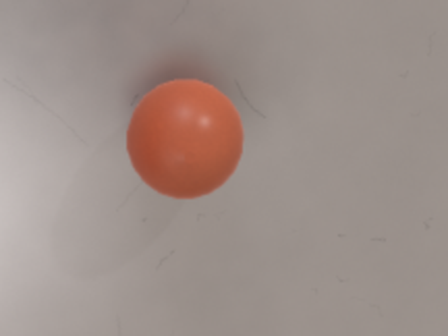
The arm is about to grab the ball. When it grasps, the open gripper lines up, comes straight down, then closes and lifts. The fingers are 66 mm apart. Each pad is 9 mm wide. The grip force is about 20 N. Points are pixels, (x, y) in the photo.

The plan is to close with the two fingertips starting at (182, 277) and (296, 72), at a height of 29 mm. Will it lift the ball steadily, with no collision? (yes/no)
no
